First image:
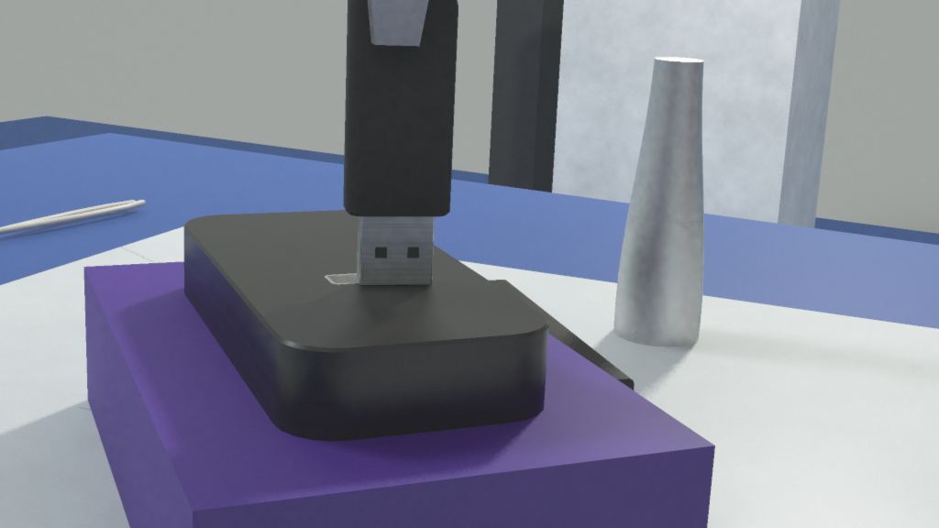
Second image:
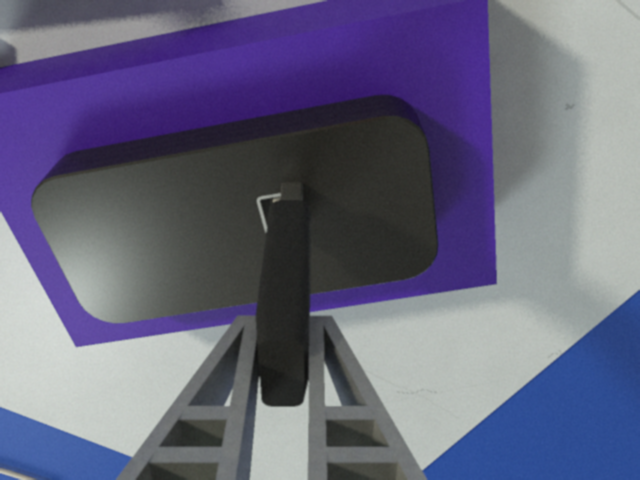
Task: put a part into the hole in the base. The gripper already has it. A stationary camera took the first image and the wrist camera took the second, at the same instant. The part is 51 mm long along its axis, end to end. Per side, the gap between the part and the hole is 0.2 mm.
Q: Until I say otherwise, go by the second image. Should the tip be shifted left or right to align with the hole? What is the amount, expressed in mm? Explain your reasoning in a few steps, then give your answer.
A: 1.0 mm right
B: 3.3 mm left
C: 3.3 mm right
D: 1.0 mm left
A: Tip at (292, 206), hole at (276, 221)
Gap along the axis ≈ 0.2 mm
Pushed straight in, it lands at (292, 205)
Its miss has a component of 14.7 px right
Scale that way ≈ 4.45 px/mm
Offset = 14.7 / 4.45 = 3.3 mm
=> B
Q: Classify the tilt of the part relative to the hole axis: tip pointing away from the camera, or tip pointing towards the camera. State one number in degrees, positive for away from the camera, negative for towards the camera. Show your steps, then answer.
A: Tip at (292, 206)
50 mm back along its center line: (282, 368)
If it were straight, that would be at (282, 368)
The difference has a component of 0.0 px away from the camera
At about 4.77 px/mm, that's 0.0 / 4.77 = 0.0 mm
Its rear end leans asin(0.0 / 50) = 0° that way
=> 0
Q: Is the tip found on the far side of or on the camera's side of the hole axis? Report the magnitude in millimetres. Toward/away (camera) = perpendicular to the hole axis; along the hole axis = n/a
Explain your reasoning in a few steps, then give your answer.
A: The second image: tip at (292, 206), hole at (276, 221)
The first image: tip at (394, 282), hole at (367, 277)
Let g be the gap along the axis, d the offset away from the second image's camera, and s the offset to the right in the second image
s ≈ 3.3 mm
In the second image it looks -3.7 mm out along the axis: 0.52 g + 0.86 d - 0.02 s = -3.7
In the first image it looks -0.7 mm out along the axis: 0.97 g - 0.01 d - 0.26 s = -0.7
Solving: g = 0.1 mm, d = -4.3 mm
=> Camera's side, 4.3 mm
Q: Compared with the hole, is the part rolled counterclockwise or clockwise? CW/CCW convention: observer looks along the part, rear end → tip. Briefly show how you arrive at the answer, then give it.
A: Across its tip, its midline runs from (282, 206) to (302, 206)
Matched to the hole, that would run from (282, 207) to (302, 204)
So it's rolled about 11° clockwise
=> Clockwise
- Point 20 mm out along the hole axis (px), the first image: (370, 159)
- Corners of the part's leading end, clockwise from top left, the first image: (356, 279), (427, 278), (432, 285), (359, 286)
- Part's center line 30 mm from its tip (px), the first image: (399, 101)
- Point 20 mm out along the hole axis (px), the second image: (270, 273)
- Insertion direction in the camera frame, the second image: [0.00, -0.54, 0.84]
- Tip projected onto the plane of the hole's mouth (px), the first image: (394, 283)
